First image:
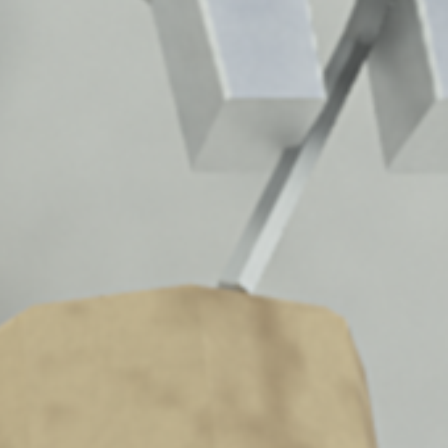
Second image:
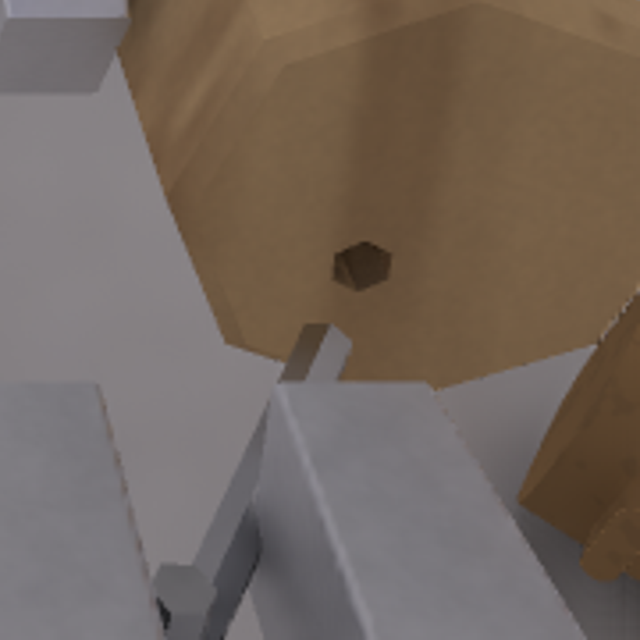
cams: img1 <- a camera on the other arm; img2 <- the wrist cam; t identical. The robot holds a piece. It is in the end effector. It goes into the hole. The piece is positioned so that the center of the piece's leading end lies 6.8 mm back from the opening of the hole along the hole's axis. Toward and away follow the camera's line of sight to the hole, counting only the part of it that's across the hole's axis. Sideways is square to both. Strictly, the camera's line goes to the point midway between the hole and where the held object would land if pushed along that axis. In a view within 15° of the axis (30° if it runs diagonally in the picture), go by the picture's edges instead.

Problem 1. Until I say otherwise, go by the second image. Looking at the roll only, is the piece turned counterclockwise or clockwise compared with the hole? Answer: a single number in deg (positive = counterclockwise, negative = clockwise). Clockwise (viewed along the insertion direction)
-3

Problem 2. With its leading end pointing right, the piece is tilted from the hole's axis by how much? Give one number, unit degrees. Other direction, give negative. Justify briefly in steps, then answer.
Leading end at (327, 339)
20 mm back along its center line: (218, 577)
If it were straight, that would be at (429, 594)
The difference has a component of 190.5 px left
At about 19.14 px/mm, that's 190.5 / 19.14 = 10.0 mm
Its rear end leans asin(10.0 / 20) = 30° that way, so its leading end points right
Answer: 30

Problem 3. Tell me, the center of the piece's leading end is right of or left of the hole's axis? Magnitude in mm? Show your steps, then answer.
Leading end at (327, 339), hole at (361, 266)
Gap along the axis ≈ 6.8 mm
Pushed straight in, it lands at (298, 267)
Its miss has a component of 58.9 px left
Scale that way ≈ 16.44 px/mm
Offset = 58.9 / 16.44 = 3.6 mm
Answer: Left, 3.6 mm
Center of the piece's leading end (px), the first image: (233, 293)
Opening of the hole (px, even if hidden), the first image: (195, 371)
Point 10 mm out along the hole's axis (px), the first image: (181, 257)
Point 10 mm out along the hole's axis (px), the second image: (409, 375)
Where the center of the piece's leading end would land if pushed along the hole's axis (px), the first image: (243, 372)

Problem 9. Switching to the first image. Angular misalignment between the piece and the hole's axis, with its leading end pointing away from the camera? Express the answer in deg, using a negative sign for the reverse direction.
-14

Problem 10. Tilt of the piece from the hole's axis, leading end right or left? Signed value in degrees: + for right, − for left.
-28

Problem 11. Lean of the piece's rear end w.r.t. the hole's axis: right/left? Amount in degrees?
Right, 28°
